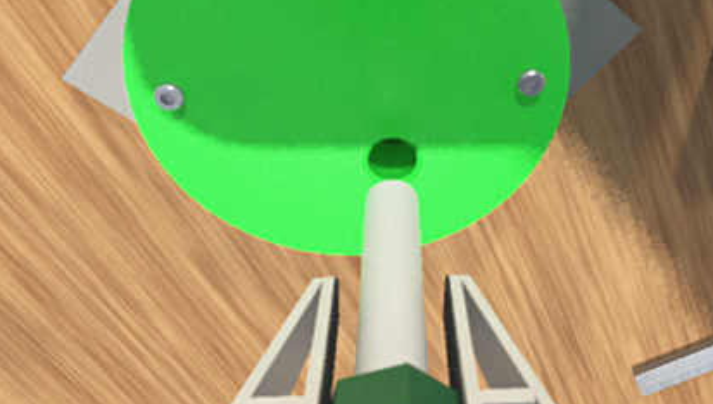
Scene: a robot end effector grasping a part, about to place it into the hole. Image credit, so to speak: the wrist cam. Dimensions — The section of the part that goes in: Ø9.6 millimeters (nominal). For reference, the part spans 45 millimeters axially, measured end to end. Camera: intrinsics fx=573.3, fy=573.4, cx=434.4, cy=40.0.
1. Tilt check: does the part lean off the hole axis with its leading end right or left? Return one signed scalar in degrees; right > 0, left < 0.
0.2

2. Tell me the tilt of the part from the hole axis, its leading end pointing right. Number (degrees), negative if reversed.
0.2

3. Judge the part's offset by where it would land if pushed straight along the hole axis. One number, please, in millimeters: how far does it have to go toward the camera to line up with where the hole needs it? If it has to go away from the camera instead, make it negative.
-0.7 mm

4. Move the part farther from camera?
Yes
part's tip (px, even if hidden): [391, 196]
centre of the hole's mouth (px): [392, 162]
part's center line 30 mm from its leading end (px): [391, 341]
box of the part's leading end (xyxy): [372, 181, 410, 211]
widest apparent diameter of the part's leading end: 38 px
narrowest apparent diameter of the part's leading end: 30 px
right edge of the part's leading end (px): [410, 196]
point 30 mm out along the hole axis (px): [393, 277]
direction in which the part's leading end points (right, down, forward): [-0.07, -0.42, 0.91]
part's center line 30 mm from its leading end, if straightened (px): [392, 339]
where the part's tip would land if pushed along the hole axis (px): [391, 159]
